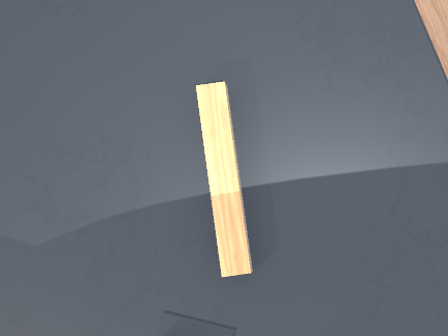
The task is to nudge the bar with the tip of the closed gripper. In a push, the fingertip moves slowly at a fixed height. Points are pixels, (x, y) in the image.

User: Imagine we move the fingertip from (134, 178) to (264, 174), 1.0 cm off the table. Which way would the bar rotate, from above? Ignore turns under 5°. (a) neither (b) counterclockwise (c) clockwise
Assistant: c
